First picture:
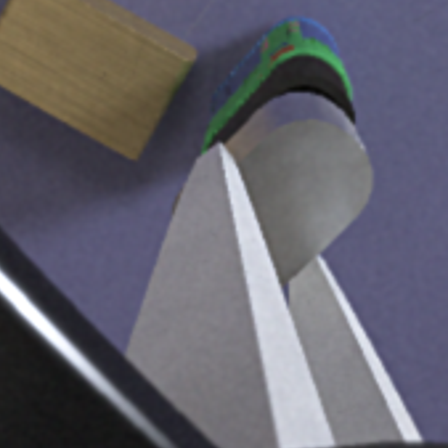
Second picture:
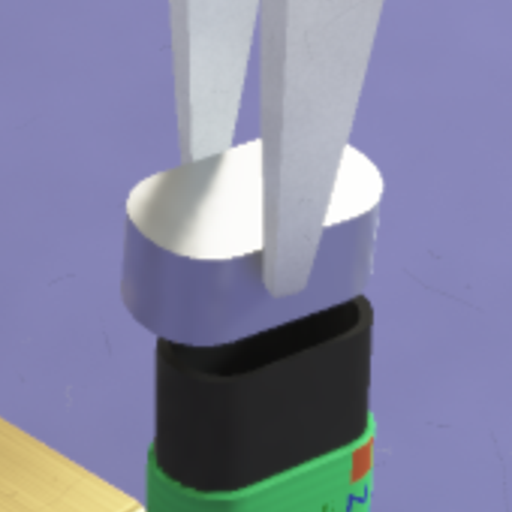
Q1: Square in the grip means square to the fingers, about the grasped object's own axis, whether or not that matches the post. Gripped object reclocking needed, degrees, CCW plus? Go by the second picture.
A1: -7.9°
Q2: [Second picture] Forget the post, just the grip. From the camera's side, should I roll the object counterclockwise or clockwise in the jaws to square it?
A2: clockwise
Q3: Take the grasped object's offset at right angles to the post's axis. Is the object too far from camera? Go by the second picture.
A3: No
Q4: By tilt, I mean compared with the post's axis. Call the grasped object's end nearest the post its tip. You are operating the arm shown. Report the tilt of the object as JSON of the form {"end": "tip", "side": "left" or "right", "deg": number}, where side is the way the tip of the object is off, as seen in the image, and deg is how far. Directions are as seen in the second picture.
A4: {"end": "tip", "side": "left", "deg": 2.9}
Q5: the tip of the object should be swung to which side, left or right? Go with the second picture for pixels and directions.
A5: right
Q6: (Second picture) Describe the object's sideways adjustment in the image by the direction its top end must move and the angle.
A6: Left, 2.9°
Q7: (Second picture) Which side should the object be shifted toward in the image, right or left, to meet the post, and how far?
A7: Right, 3.1 mm
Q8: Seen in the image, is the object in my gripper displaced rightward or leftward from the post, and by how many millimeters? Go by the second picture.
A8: Leftward, 3.1 mm
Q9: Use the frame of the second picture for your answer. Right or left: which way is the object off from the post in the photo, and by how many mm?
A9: Left, 3.1 mm
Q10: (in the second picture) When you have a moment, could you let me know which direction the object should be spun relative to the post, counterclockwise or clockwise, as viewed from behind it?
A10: Counterclockwise
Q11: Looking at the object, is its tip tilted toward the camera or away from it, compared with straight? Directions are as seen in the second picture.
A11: away
